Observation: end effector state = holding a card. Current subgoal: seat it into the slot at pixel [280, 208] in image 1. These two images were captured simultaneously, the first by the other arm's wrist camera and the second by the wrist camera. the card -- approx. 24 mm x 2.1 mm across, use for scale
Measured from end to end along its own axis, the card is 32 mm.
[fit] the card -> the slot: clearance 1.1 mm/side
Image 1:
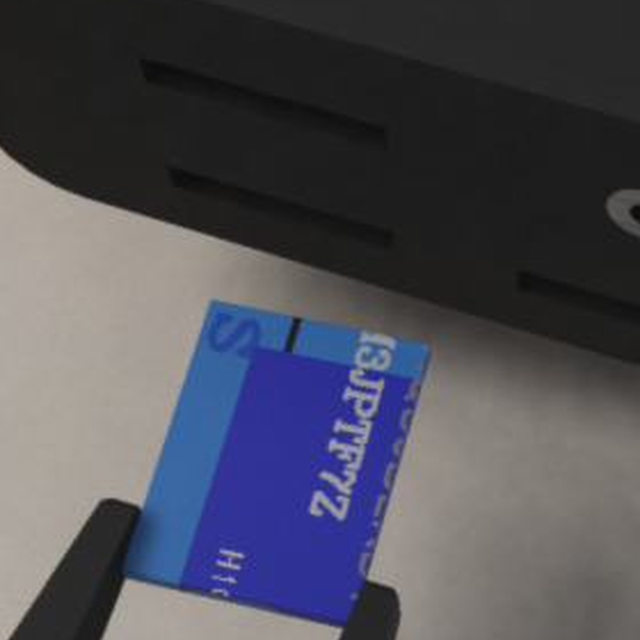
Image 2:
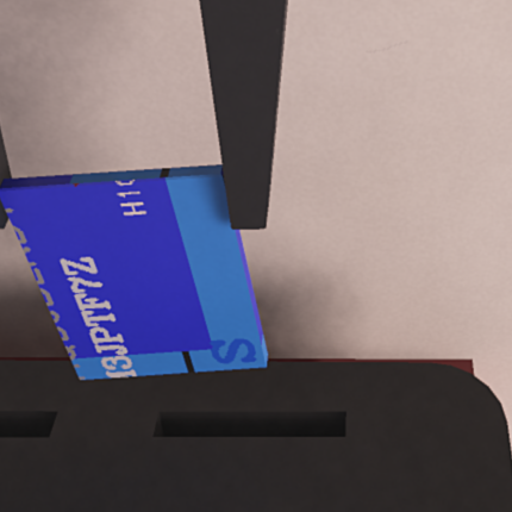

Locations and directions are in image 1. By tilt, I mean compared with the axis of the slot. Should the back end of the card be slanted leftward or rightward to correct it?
It should be slanted leftward.

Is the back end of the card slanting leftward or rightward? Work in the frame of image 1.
It slants rightward.

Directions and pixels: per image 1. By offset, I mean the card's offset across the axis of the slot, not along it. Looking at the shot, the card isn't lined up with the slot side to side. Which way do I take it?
Left

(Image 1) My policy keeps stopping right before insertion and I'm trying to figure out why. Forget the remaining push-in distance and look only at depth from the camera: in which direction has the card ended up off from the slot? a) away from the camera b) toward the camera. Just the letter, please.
b

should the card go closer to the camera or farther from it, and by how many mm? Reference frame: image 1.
farther from the camera, 2.3 mm
